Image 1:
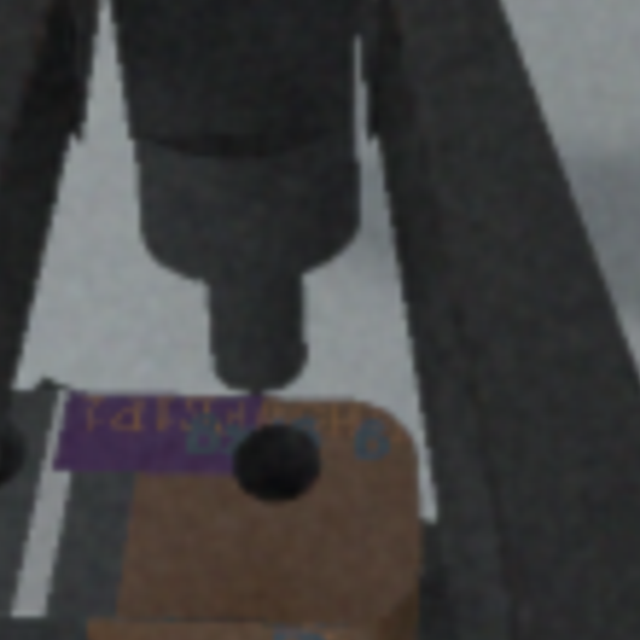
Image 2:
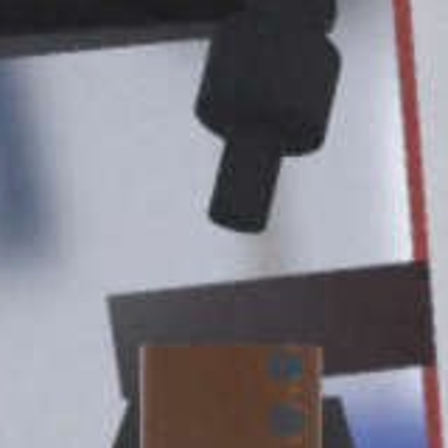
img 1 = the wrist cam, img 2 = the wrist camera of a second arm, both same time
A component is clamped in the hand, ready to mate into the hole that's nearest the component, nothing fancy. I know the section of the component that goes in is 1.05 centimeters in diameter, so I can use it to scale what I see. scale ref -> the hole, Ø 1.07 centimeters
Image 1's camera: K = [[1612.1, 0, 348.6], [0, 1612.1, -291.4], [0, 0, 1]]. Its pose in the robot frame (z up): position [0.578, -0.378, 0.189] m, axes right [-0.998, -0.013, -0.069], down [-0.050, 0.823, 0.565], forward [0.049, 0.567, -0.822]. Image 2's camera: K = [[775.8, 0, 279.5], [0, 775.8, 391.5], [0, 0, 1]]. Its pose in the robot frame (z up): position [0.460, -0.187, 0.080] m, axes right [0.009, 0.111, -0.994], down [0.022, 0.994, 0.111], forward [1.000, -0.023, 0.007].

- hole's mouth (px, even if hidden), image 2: [262, 352]
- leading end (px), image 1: [259, 364]
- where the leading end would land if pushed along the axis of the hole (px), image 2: [235, 352]
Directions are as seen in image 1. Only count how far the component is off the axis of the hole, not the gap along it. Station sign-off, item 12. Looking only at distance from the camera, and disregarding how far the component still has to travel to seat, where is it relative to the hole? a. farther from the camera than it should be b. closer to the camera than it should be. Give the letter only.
b
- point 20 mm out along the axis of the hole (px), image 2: [262, 235]
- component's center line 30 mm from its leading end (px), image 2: [274, 61]
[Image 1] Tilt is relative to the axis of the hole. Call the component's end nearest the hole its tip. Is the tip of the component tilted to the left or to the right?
The tip is tilted to the right.
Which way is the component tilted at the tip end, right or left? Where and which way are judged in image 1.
Right
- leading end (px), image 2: [236, 223]
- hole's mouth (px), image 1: [276, 462]
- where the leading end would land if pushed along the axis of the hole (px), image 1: [260, 497]
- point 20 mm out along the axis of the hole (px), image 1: [276, 344]
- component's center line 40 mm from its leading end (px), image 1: [240, 28]
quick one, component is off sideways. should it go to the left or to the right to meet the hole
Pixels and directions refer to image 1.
to the right
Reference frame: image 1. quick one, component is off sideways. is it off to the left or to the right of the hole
to the left
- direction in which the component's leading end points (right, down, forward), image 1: [0.04, 0.96, 0.26]
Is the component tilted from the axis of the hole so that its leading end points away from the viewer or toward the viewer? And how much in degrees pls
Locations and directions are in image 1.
toward, 13°
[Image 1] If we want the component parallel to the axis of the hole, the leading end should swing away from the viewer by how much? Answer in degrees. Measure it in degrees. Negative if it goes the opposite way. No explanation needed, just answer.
13
